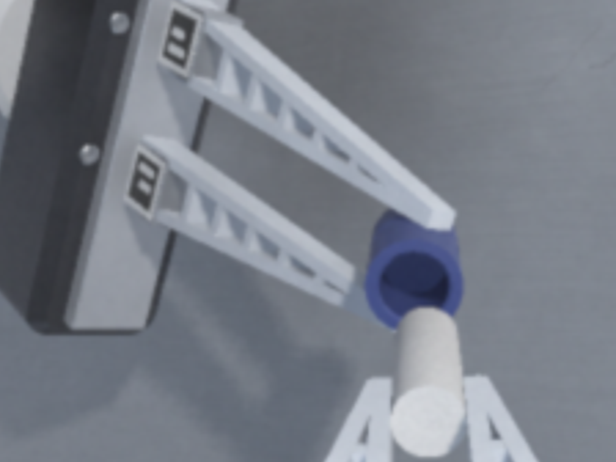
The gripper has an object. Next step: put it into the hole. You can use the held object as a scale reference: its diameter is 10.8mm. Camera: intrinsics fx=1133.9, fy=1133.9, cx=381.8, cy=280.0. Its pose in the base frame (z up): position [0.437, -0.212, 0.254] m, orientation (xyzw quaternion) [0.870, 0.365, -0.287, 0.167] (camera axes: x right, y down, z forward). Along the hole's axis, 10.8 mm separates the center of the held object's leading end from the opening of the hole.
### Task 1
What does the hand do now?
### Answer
Move the object 0.20 cm left and 0.53 cm towards the camera. Then guide it straight in.
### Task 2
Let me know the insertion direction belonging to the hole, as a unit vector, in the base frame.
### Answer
[-0.56, -0.27, -0.79]
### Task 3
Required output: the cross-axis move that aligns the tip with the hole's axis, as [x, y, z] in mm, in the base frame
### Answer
[-4.4, 3.0, 2.1]
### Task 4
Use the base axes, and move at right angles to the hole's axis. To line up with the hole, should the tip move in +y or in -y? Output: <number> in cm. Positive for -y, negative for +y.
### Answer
-0.30
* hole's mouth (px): (414, 287)
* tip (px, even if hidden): (426, 335)
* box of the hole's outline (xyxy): [379, 253, 448, 320]
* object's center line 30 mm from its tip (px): (428, 405)
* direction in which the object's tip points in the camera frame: [0.03, -0.29, 0.96]
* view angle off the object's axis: 20°
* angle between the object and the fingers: 0°
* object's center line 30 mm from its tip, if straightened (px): (428, 405)
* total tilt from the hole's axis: 0°
